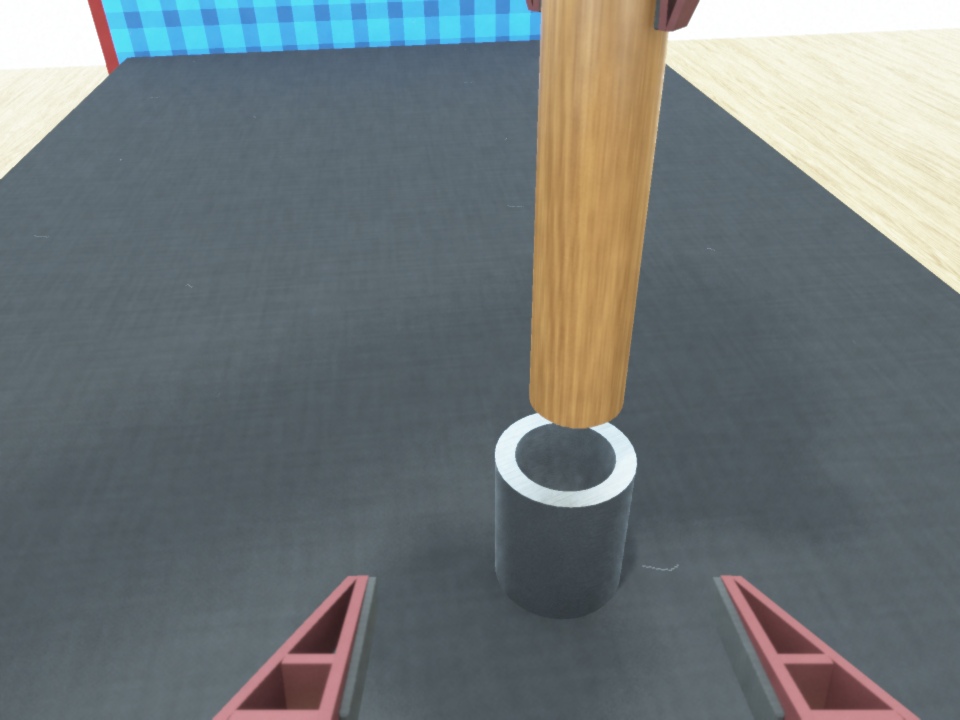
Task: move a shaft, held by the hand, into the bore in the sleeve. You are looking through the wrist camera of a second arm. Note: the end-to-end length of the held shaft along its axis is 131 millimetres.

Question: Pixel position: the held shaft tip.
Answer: x=575, y=402
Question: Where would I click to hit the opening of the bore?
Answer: x=565, y=455
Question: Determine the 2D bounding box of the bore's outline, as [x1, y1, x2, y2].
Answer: [515, 422, 616, 491]
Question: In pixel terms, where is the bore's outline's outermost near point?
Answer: x=562, y=491
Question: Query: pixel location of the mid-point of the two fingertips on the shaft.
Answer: x=603, y=18
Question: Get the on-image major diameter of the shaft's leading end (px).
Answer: 81 px
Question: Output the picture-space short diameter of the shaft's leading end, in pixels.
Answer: 50 px
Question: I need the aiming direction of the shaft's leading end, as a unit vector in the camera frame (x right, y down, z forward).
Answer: [0.01, 0.81, 0.58]
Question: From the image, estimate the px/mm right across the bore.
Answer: 2.9
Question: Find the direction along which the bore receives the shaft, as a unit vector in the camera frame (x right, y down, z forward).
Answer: [0.01, 0.81, 0.58]
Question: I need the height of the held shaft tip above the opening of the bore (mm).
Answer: 24 mm
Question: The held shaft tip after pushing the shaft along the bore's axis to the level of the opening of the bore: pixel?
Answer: x=571, y=456
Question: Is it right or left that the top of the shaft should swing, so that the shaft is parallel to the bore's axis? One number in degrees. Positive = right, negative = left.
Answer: 0.1
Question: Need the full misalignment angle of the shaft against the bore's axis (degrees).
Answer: 0.2°
